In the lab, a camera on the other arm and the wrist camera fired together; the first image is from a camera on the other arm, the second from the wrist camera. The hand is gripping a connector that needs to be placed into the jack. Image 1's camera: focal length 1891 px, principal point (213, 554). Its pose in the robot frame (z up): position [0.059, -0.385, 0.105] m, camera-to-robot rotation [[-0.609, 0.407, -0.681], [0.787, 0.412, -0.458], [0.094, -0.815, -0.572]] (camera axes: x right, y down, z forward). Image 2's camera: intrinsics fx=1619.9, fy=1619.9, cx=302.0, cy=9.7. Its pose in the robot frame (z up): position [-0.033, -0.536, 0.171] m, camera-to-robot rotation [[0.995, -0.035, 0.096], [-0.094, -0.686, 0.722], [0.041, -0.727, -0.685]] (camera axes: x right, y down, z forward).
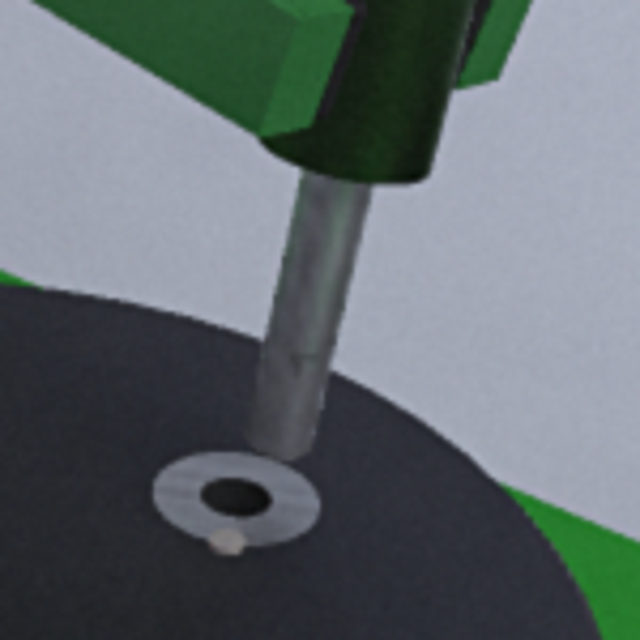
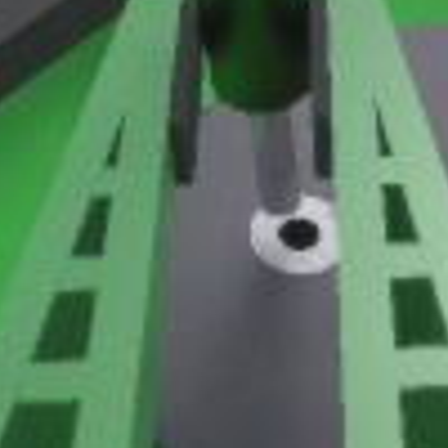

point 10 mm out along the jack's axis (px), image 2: (303, 167)
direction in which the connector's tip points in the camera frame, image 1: [-0.19, 0.85, 0.50]
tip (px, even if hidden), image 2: (281, 205)
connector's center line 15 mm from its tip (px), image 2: (267, 99)
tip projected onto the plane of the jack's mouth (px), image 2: (280, 225)

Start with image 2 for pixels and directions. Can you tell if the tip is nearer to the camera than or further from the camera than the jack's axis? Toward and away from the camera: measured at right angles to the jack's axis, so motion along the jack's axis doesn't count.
further

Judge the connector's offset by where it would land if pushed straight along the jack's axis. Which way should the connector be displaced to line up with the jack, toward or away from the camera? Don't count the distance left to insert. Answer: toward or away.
toward
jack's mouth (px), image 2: (299, 234)
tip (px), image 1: (275, 449)
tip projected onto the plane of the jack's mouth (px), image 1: (269, 494)

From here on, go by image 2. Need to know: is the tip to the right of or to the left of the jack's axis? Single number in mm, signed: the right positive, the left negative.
-1.9

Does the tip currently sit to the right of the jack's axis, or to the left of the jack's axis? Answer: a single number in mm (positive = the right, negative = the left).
-1.9
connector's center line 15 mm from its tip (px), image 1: (331, 205)
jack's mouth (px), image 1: (236, 497)
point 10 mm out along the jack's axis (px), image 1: (254, 347)

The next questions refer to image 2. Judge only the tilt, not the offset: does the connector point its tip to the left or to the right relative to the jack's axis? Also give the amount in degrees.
7° right

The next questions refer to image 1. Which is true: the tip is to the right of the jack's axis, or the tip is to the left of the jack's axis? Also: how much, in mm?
1.9 mm right

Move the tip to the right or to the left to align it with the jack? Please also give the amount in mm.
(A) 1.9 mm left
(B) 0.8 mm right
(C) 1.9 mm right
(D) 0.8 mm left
A
